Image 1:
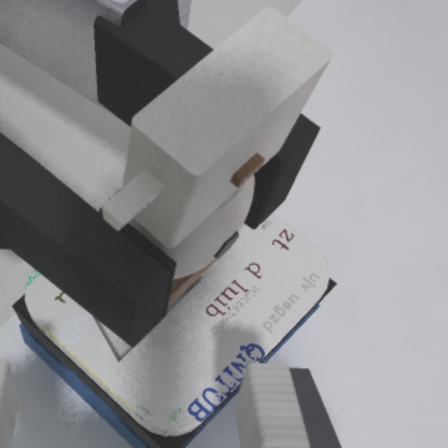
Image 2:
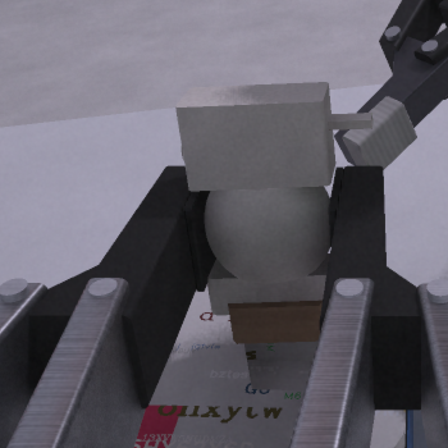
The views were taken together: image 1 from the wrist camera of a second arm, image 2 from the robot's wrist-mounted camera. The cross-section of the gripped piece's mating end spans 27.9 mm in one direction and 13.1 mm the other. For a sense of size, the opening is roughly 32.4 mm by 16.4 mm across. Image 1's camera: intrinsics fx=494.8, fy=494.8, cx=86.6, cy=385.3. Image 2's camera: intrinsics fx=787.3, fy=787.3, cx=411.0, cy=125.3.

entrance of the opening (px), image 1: (139, 299)
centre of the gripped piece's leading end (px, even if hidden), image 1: (163, 276)
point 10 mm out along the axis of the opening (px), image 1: (140, 282)
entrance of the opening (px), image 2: (306, 364)
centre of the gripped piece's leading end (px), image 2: (283, 325)
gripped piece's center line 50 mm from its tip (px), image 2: (257, 121)
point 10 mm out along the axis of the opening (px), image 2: (305, 329)
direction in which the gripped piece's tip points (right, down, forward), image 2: [0.05, 0.93, 0.37]
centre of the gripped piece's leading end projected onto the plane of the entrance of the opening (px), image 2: (284, 355)
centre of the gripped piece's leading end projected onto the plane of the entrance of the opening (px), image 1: (160, 291)
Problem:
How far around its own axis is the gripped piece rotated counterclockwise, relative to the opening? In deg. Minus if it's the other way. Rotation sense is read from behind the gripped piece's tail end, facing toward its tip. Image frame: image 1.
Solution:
0
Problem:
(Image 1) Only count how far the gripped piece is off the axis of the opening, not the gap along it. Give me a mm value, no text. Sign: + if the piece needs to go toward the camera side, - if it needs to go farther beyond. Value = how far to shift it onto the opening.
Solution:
3
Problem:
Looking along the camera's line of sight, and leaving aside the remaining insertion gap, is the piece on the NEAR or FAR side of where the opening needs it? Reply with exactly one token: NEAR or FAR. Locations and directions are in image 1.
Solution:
FAR
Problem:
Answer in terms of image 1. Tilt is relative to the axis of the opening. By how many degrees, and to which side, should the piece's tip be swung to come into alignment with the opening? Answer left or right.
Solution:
6 degrees, right
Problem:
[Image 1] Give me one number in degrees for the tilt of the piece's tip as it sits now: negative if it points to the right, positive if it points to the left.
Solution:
+6°
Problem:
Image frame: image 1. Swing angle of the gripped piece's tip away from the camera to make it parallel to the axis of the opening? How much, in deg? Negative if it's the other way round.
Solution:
1
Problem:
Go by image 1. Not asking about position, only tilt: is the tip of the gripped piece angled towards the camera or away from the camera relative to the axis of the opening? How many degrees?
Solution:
towards, 1 deg
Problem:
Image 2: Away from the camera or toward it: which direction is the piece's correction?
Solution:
Toward the camera.
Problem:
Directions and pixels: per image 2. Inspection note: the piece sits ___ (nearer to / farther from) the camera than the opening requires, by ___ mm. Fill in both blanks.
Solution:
Farther from, 4 mm
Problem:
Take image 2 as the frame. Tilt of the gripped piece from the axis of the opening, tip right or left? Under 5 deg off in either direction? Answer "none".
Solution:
none
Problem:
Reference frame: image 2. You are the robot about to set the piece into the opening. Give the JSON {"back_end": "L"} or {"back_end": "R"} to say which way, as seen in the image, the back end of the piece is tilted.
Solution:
{"back_end": "L"}
